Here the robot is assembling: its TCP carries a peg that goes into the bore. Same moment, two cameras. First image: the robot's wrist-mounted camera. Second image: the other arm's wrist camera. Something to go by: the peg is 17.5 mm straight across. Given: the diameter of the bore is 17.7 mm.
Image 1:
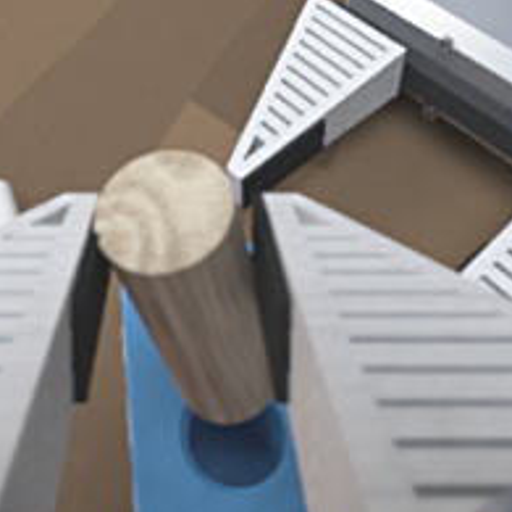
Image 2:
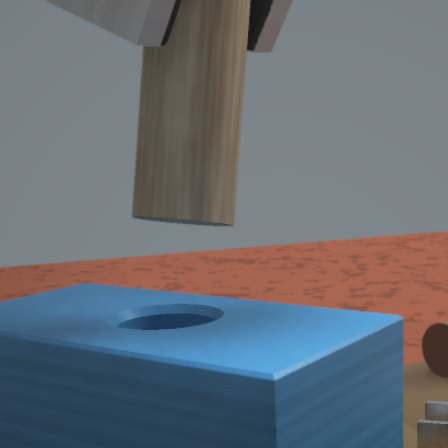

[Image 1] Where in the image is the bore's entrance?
(237, 431)
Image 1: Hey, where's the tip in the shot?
(228, 368)
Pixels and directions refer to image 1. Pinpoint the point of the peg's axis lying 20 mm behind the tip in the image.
(206, 313)
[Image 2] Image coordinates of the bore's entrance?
(165, 316)
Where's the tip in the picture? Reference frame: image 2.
(183, 221)
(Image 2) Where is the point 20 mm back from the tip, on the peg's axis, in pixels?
(191, 104)
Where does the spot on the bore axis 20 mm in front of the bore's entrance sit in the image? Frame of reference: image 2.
(158, 203)
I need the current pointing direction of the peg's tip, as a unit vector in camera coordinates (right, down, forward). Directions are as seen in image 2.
[-0.08, 0.99, 0.07]
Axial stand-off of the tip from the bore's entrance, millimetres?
16.8 mm
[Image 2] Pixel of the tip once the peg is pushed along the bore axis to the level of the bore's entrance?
(188, 316)
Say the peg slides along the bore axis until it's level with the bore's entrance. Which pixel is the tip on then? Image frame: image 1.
(225, 408)
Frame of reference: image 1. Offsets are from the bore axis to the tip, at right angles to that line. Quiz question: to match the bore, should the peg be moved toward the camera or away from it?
Toward it
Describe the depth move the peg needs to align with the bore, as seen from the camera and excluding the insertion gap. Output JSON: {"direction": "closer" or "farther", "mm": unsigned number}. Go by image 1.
{"direction": "closer", "mm": 3.6}
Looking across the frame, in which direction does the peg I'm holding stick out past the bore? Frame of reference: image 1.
To the left.
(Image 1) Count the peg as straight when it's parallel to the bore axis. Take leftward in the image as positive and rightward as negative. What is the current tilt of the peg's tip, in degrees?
-11°
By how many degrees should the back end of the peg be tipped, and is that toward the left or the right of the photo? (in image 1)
11°, toward the right.
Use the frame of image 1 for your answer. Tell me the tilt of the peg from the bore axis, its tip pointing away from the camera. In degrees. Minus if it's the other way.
+3
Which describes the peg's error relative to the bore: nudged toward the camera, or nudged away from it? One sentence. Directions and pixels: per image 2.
It's nudged toward the camera.
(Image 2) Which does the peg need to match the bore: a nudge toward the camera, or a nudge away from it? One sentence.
It needs a nudge away from the camera.
